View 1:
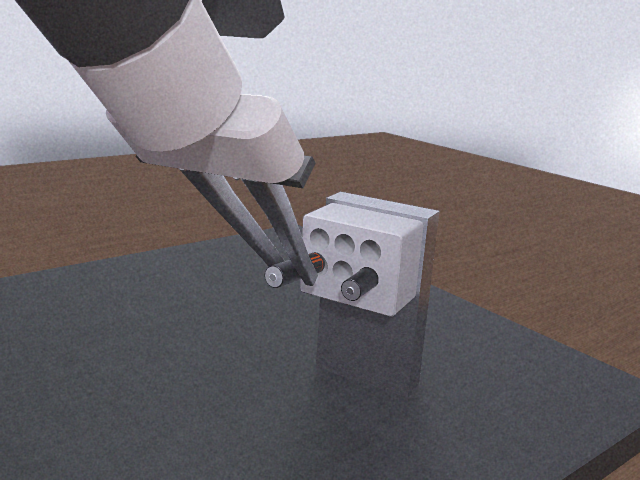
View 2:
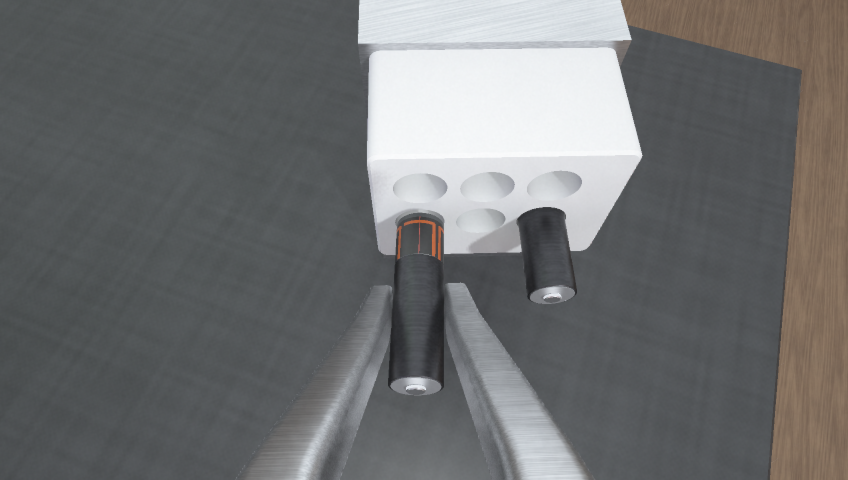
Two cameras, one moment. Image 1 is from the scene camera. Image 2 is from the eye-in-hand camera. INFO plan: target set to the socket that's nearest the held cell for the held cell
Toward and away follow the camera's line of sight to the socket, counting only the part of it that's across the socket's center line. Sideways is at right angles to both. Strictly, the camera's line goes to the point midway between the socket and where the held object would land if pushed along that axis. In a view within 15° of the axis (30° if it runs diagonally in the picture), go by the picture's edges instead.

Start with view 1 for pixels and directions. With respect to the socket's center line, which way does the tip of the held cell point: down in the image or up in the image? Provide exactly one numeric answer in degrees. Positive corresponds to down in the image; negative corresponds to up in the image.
6
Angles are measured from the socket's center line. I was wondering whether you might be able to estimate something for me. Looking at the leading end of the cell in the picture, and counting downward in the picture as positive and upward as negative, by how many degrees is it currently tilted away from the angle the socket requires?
+6°
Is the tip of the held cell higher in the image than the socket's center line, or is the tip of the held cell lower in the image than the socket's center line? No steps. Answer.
Higher
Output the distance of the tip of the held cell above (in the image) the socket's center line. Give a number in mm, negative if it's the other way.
2
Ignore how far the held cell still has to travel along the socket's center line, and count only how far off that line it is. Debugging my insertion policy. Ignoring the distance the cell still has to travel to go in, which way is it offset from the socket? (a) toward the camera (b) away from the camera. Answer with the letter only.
a
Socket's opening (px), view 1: (318, 265)
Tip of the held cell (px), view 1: (316, 262)
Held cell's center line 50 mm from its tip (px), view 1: (273, 276)
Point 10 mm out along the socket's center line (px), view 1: (310, 269)
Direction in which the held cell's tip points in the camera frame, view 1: [0.52, -0.15, 0.84]
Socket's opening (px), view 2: (419, 222)
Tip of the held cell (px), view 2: (420, 225)
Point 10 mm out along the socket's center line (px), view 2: (420, 251)
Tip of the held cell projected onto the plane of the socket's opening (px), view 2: (420, 217)
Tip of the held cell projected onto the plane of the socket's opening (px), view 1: (318, 261)
